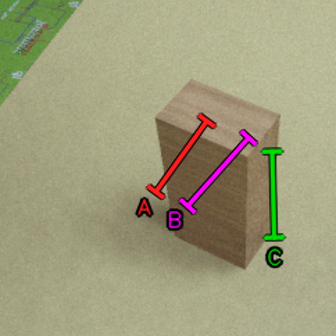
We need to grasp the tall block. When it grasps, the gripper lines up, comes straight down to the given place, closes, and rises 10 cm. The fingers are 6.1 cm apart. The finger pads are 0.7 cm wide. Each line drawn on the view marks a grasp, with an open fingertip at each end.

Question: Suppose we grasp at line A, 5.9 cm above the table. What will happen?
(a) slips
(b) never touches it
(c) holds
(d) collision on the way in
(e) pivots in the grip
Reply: c
